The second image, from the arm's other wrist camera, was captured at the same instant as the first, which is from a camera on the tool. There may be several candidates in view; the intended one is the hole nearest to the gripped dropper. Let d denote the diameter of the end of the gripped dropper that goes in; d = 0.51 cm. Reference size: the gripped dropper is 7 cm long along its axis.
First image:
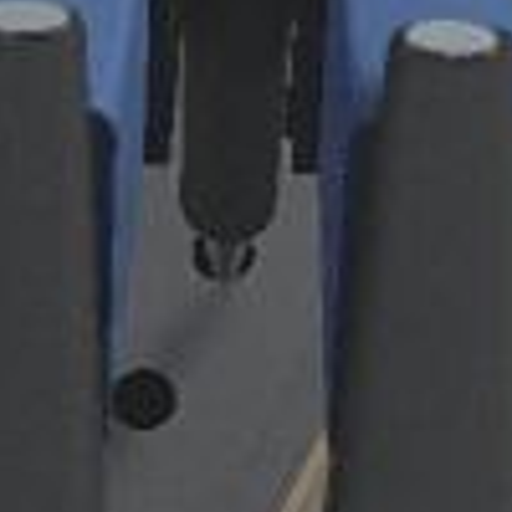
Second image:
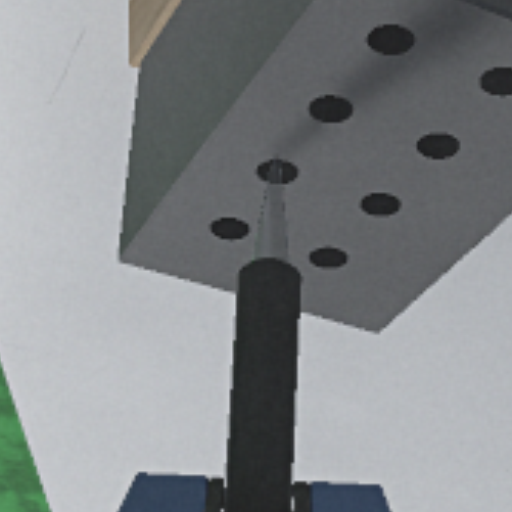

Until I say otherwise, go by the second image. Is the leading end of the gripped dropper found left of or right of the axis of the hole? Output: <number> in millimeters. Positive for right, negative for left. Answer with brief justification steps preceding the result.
Tip at [276, 157], hole at [277, 172]
Gap along the axis ≈ 0.2 mm
Pushed straight in, it lands at [276, 156]
Its miss has a component of 2.0 px left
Scale that way ≈ 7.68 px/mm
Offset = 2.0 / 7.68 = 0.3 mm
Final answer: -0.3

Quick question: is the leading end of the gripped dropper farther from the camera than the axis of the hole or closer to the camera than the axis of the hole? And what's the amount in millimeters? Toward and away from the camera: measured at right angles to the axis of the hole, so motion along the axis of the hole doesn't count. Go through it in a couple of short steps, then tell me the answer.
The second image: tip at [276, 157], hole at [277, 172]
The first image: tip at [224, 289], hole at [223, 252]
Let g be the gap along the axis, d the offset away from the second image's camera, and s the offset to the right in the second image
s ≈ -0.3 mm
In the second image it looks -2.0 mm out along the axis: 0.81 g + 0.59 d = -2.0
In the first image it looks -3.2 mm out along the axis: 0.4 g + 0.91 d = -3.2
Solving: g = 0.1 mm, d = -3.6 mm
Final answer: 3.6 mm closer

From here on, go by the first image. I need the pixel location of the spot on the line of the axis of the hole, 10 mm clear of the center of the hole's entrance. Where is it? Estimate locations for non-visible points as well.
[225, 204]

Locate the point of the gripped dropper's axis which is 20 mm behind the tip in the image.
[229, 192]

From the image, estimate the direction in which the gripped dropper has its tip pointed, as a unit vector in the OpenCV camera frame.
[-0.05, 0.47, 0.88]

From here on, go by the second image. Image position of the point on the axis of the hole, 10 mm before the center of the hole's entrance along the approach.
[274, 234]

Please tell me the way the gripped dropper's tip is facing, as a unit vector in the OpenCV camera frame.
[0.04, -0.94, 0.34]

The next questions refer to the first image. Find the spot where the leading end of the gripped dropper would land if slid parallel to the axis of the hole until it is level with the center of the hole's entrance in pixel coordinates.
[224, 290]
